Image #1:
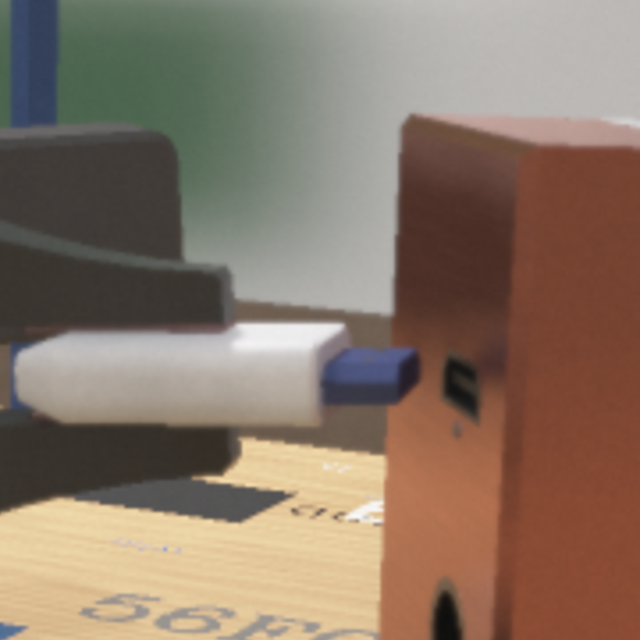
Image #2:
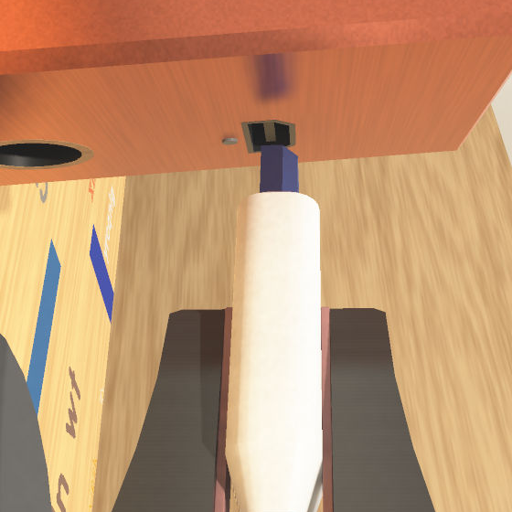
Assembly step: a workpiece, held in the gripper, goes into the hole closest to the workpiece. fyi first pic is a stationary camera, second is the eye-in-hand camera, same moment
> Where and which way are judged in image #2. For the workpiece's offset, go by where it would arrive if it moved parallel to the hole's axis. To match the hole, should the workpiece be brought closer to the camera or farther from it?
Farther
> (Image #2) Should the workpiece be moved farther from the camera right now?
Yes
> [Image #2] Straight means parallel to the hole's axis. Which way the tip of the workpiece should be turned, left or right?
It should be turned to the left.
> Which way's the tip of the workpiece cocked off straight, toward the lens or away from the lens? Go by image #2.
Away
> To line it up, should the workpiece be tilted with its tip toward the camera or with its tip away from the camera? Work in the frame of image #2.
Tilt it 26.6° with its tip toward the camera.
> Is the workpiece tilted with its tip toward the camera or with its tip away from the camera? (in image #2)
It's tilted 26.6° with its tip away from the camera.
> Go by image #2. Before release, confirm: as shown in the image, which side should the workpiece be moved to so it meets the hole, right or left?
Left
